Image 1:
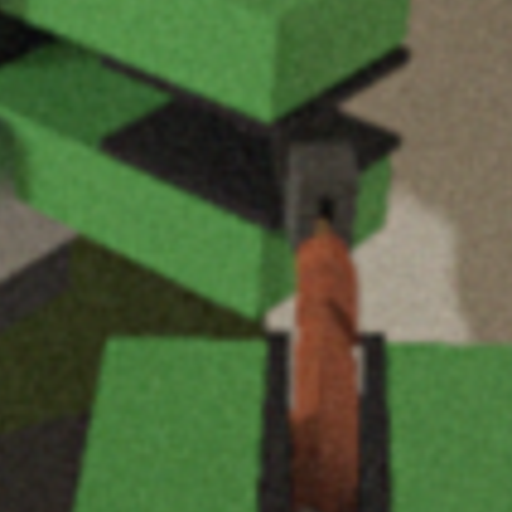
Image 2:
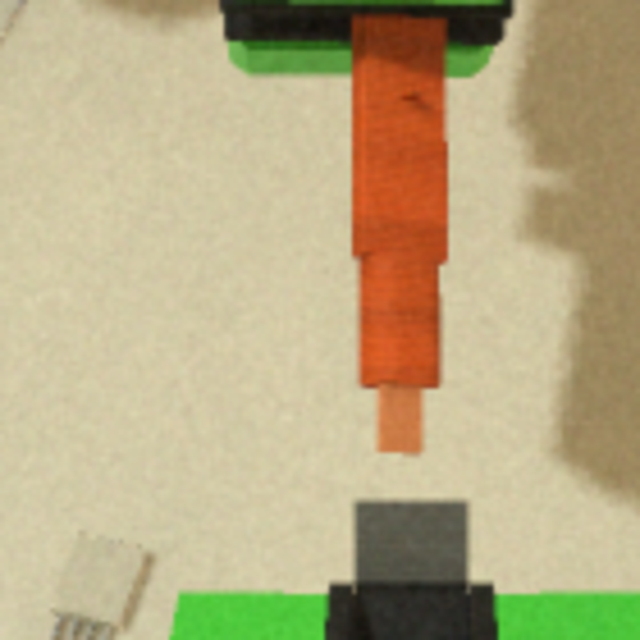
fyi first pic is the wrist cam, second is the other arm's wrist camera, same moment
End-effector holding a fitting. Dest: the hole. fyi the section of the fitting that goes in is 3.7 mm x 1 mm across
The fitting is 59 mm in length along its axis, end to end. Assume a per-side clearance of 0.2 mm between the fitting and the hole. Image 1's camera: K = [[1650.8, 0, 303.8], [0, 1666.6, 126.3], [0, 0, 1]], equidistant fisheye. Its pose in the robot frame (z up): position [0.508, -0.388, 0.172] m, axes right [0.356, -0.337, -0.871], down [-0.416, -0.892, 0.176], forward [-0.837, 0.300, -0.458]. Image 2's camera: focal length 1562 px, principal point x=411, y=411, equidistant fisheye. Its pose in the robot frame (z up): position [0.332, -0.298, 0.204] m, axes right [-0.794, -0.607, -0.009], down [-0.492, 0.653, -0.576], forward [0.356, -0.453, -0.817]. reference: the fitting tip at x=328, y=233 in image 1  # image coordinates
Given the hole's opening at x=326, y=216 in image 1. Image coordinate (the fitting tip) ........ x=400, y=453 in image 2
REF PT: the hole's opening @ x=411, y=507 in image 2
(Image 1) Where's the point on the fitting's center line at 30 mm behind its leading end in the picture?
x=326, y=440

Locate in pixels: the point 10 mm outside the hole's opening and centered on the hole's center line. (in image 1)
x=340, y=276

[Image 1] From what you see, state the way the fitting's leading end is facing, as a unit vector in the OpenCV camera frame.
[0.02, -0.49, 0.87]

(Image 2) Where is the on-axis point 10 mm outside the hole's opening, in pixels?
x=411, y=384

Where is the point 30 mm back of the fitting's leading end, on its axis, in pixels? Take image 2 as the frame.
x=399, y=85

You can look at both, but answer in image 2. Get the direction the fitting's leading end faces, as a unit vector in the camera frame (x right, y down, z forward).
[0.00, 1.00, -0.09]

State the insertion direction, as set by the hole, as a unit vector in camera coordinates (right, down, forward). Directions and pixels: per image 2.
[0.00, 0.97, -0.23]

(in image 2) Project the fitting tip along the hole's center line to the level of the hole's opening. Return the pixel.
x=400, y=506

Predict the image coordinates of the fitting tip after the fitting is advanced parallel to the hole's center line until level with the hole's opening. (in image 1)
x=322, y=208

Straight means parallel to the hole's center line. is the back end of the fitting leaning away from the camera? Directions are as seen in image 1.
no

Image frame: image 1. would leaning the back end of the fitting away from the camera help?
yes

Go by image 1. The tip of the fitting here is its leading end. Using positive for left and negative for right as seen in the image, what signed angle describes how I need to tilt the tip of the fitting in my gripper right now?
7.7°

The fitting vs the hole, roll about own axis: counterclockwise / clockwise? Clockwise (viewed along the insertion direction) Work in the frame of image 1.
Counterclockwise

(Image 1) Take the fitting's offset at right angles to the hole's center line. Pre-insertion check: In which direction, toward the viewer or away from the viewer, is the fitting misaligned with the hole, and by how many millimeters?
Toward the viewer, 1.0 mm

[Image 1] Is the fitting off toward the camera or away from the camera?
toward the camera

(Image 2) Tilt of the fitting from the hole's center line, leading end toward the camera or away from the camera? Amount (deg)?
Away, 8.0°

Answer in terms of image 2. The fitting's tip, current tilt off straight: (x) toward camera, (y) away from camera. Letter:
y
